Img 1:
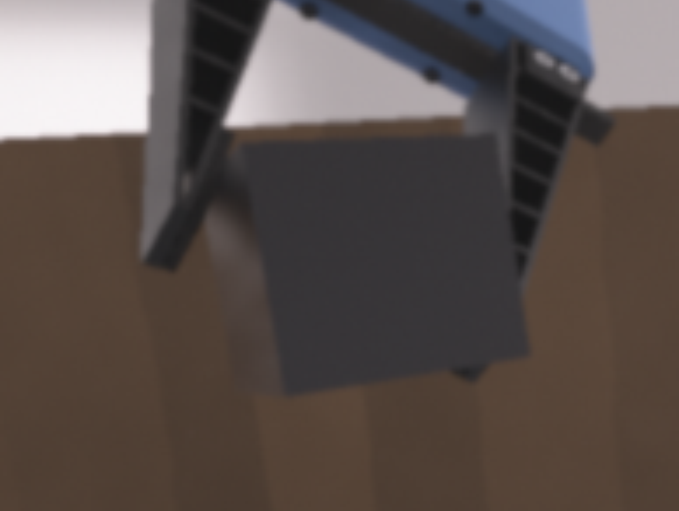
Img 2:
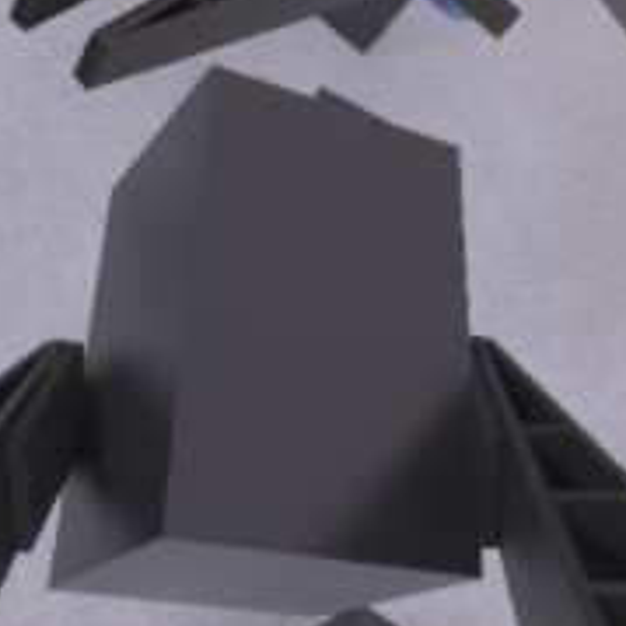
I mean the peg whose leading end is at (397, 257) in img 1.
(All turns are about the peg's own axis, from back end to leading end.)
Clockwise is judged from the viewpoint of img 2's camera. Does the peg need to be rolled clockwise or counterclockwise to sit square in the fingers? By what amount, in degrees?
counterclockwise, 30 degrees
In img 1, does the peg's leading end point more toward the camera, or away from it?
toward
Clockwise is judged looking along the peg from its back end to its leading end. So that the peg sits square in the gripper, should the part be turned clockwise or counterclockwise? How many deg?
counterclockwise, 30 degrees
